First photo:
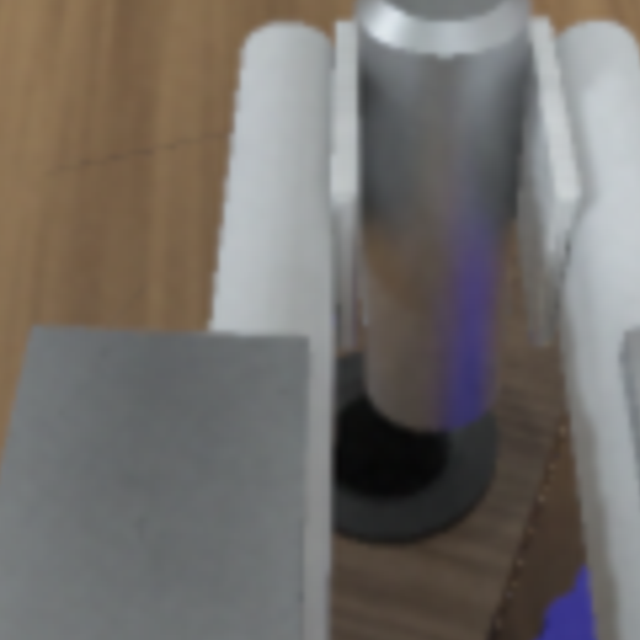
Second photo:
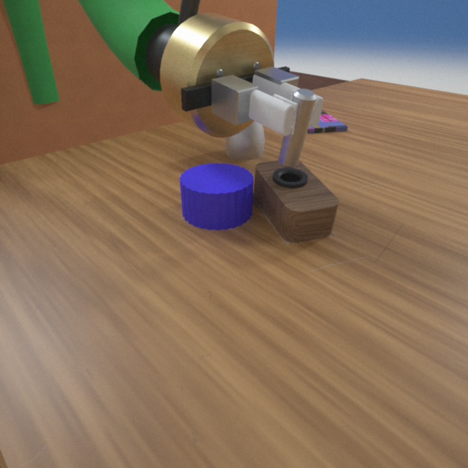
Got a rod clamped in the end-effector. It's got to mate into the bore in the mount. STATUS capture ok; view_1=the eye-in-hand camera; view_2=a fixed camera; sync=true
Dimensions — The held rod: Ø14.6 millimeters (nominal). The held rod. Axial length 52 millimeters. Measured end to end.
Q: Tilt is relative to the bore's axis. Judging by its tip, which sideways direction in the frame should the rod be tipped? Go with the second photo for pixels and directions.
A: Right

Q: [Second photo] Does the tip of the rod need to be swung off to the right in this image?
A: Yes.

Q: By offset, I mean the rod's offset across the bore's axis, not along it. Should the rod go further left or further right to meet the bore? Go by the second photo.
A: right

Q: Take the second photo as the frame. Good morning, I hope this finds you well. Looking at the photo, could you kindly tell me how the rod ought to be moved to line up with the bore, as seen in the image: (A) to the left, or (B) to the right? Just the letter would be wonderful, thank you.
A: B

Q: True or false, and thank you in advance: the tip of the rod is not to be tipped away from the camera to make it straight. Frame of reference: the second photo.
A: True

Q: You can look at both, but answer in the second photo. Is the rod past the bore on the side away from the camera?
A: No

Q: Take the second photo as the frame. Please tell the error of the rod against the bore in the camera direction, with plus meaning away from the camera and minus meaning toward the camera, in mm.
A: -3.7 mm

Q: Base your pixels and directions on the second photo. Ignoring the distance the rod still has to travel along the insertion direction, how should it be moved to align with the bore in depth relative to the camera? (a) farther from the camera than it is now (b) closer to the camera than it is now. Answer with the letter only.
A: a
